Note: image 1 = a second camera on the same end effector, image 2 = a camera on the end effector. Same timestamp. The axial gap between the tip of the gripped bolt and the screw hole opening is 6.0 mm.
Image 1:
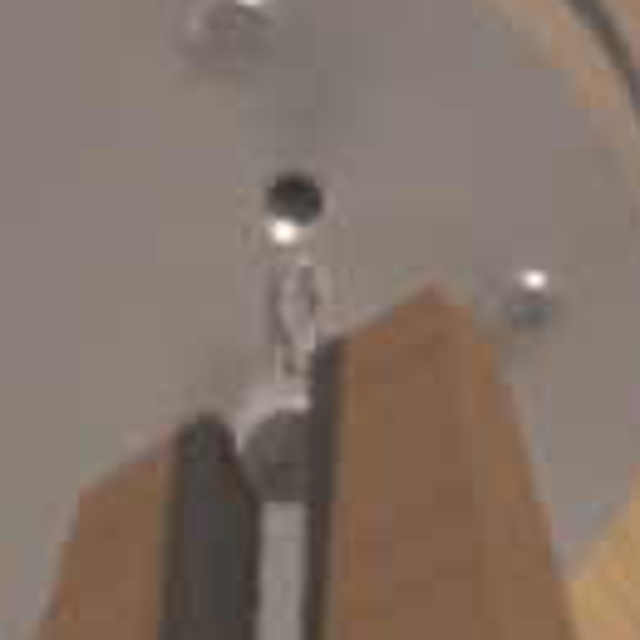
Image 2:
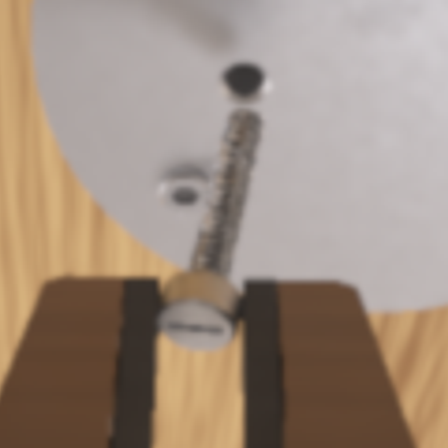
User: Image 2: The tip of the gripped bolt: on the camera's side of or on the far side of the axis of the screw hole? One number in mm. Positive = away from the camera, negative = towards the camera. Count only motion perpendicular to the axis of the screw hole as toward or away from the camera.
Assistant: -1.1
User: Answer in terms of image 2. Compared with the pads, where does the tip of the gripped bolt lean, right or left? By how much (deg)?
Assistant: 10.0° right
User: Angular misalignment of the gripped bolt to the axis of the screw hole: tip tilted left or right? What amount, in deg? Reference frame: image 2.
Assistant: 10.2° right
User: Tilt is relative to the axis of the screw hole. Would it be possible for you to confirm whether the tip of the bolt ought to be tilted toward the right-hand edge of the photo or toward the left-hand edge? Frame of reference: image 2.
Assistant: It ought to be tilted toward the left-hand edge.
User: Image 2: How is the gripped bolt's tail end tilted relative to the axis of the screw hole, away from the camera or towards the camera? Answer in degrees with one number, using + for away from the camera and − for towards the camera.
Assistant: 4.6
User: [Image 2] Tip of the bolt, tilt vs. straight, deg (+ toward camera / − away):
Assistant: 4.6°
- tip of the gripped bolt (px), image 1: [296, 282]
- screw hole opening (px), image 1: [294, 206]
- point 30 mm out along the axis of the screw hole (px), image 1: [237, 552]
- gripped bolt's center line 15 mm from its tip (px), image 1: [296, 406]
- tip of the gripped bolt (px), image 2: [245, 120]
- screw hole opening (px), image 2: [244, 83]
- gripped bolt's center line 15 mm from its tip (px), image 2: [210, 267]
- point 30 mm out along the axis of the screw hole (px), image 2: [248, 365]
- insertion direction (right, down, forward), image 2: [0.00, -0.76, 0.65]
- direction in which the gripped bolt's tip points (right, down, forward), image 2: [0.18, -0.80, 0.58]
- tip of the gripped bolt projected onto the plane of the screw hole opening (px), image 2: [245, 72]
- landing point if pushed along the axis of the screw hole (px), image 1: [306, 220]
